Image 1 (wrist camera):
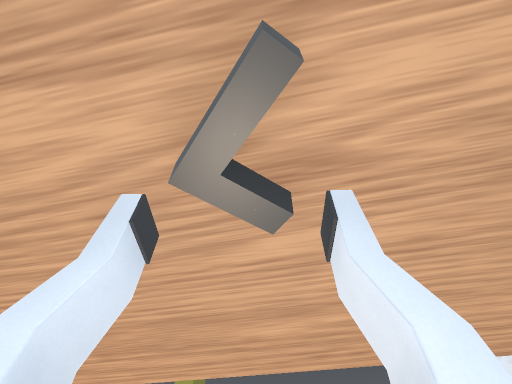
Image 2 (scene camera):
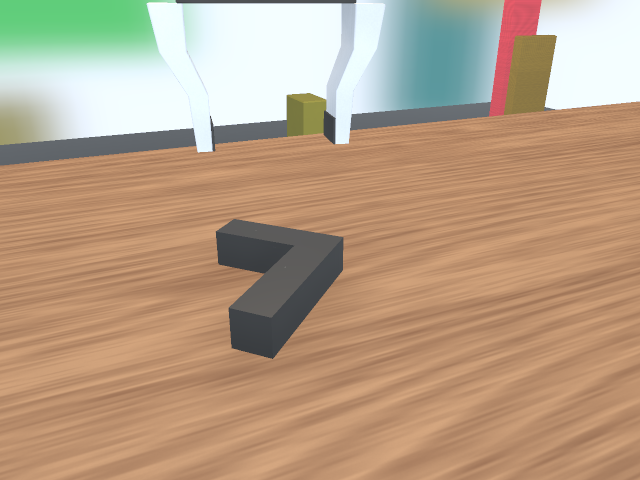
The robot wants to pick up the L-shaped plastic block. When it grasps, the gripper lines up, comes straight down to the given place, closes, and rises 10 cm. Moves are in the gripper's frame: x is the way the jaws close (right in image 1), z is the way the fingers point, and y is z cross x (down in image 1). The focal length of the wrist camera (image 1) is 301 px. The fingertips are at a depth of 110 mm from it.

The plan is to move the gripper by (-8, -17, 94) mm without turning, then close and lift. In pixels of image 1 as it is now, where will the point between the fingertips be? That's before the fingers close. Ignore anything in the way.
(230, 81)

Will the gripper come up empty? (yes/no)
yes

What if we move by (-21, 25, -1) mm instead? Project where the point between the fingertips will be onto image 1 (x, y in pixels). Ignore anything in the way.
(190, 262)

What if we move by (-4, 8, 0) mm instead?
(229, 230)
